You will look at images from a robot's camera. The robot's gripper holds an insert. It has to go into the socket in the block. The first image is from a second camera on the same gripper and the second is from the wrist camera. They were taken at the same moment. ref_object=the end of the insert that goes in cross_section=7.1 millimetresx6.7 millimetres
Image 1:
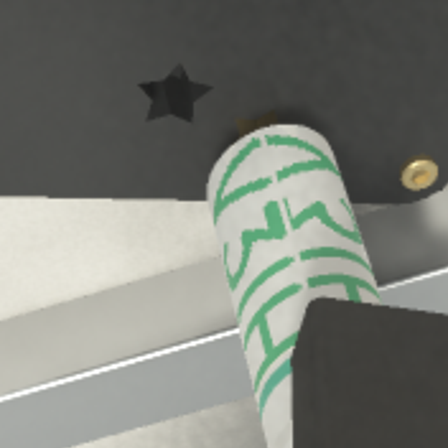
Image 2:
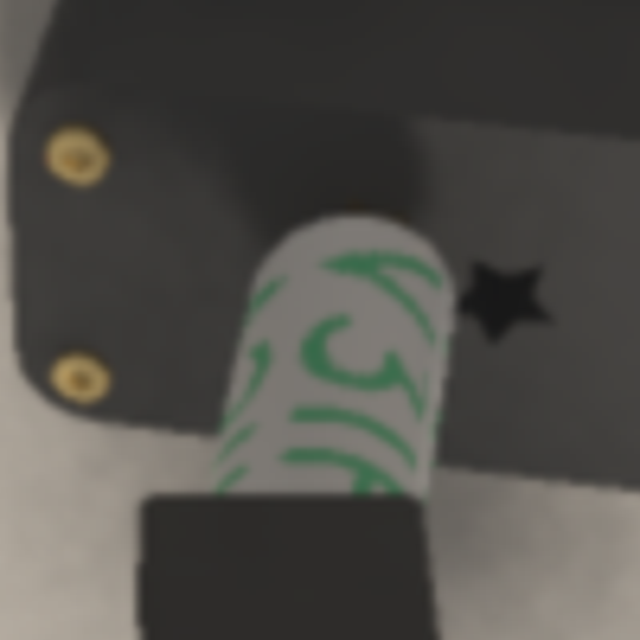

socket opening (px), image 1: [174, 95]
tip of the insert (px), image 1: [257, 133]
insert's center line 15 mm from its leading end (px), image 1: [283, 225]
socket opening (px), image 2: [500, 300]
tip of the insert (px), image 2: [364, 234]
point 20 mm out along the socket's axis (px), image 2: [474, 494]
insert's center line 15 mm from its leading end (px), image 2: [338, 375]
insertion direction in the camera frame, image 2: [0.20, -0.77, 0.61]
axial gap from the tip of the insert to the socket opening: 0.2 mm
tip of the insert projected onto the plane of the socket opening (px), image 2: [364, 233]
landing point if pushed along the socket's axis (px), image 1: [257, 132]
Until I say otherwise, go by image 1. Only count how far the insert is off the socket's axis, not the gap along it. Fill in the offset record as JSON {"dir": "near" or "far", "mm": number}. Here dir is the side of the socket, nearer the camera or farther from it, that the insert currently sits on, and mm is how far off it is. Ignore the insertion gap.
{"dir": "far", "mm": 8.1}
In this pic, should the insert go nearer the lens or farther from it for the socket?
Nearer
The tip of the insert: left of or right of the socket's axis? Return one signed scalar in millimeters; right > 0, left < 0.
7.7
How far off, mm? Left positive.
-7.7 mm
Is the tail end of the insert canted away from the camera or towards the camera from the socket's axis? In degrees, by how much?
0°
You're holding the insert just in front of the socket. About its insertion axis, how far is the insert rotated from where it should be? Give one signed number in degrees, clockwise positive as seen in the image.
+18°
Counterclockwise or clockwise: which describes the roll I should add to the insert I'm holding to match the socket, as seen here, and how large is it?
Counterclockwise, 18°.
